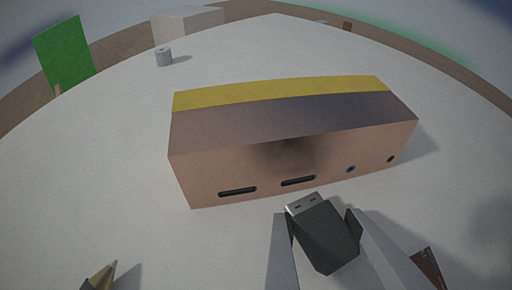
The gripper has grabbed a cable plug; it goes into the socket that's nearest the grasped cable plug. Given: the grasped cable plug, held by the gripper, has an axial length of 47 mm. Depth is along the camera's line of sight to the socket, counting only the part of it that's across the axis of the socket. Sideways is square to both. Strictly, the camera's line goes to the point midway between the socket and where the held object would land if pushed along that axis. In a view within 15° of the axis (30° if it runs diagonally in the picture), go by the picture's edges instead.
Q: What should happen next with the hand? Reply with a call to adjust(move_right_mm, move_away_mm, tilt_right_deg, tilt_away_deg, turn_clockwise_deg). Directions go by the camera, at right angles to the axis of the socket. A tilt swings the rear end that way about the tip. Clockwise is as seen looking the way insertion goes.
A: adjust(3.3, -0.2, -12, -6, 0)
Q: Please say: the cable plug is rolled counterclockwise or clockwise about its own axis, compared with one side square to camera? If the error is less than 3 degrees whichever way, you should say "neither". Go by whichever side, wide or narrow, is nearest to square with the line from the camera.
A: clockwise
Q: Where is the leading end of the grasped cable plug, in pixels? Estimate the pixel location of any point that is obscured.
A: [300, 200]
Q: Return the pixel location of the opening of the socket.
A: [298, 180]
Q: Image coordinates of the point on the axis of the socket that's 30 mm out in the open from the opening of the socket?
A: [315, 221]
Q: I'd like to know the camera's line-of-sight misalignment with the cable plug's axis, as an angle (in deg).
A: 70
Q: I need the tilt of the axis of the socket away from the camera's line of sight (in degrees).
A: 59
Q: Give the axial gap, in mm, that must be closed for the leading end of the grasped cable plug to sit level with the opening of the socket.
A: 13.4 mm
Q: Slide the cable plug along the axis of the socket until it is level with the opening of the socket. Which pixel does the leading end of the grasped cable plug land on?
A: [294, 182]
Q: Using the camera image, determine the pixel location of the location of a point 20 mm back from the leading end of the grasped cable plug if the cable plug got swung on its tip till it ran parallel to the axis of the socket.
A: [311, 229]
